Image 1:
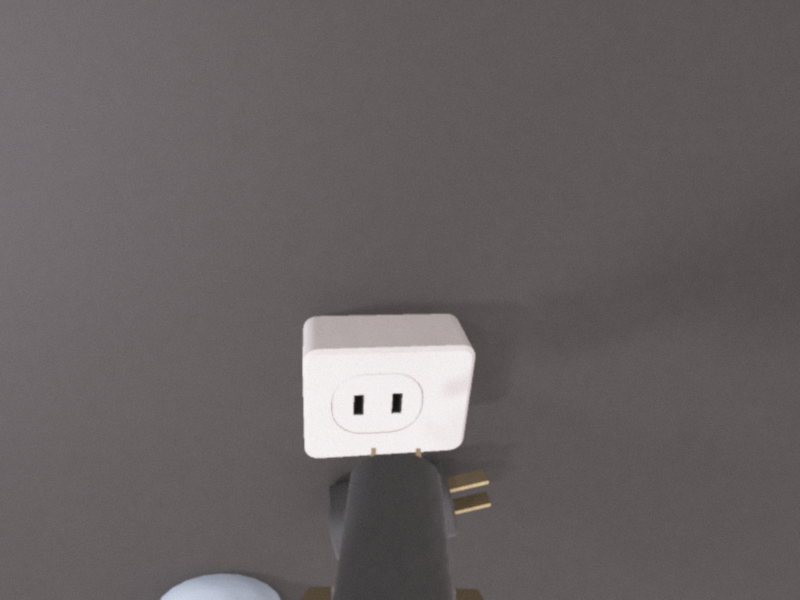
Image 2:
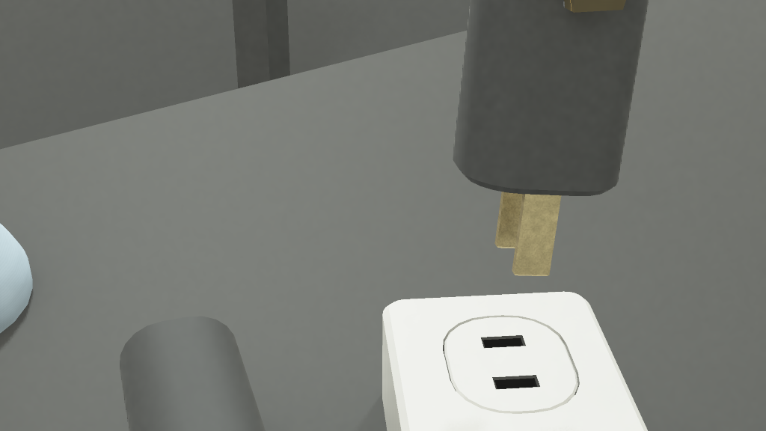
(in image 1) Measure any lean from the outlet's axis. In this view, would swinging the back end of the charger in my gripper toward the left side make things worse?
Yes
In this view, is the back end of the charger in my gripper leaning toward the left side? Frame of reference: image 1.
Yes
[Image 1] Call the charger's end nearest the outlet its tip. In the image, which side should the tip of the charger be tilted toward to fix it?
Left
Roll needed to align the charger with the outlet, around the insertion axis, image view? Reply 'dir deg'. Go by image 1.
cw 2
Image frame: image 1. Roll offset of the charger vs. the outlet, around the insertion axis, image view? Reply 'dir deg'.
ccw 2
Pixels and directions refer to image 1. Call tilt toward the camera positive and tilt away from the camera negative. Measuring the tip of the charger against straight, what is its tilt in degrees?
-7°
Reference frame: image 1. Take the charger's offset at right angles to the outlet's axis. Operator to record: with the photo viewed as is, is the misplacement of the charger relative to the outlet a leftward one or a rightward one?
Rightward
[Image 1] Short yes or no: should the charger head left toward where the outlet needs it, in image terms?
Yes
